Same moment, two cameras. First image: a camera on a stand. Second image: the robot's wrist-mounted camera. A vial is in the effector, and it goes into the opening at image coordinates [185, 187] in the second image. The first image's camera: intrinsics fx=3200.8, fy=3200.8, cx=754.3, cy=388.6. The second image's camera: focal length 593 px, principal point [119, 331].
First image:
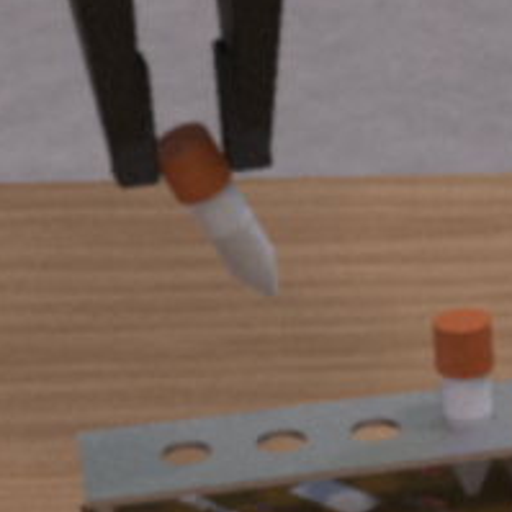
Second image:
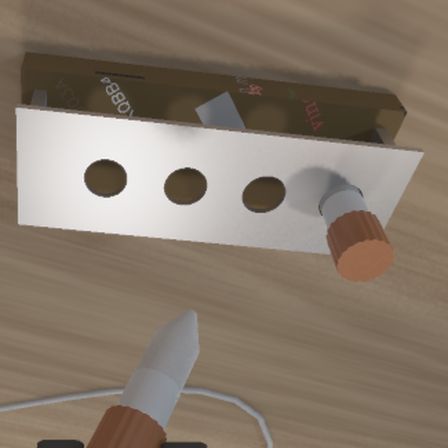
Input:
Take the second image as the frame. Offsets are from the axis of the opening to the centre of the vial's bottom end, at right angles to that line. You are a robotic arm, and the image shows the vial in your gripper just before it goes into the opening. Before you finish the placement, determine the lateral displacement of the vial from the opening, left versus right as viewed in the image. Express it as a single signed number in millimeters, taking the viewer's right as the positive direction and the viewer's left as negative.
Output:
-2 mm
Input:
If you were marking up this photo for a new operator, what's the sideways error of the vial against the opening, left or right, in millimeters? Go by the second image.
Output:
Left, 2 mm
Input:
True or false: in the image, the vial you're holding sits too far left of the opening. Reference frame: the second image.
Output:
True
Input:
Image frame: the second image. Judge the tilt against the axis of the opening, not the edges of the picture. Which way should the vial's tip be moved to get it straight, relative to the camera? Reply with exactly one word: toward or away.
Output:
away
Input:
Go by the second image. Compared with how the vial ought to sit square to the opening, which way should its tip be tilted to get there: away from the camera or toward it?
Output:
Away from the camera
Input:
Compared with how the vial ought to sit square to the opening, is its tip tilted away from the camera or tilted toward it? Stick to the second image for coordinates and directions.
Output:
Toward it
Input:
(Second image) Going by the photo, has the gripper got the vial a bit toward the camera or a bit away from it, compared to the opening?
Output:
A bit away from the camera, 7 mm.
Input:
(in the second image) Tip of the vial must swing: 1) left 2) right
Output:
1
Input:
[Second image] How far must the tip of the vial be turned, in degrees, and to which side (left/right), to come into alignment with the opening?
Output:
24 degrees, left
